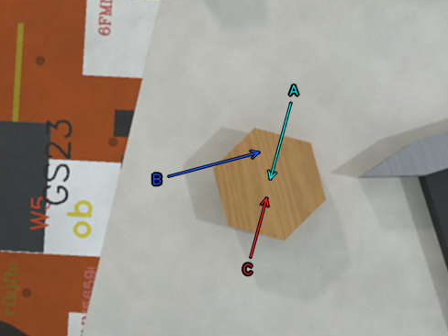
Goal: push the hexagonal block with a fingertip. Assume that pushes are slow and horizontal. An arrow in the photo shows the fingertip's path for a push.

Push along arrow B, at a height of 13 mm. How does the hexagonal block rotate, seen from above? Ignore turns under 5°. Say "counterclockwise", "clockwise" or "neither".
clockwise
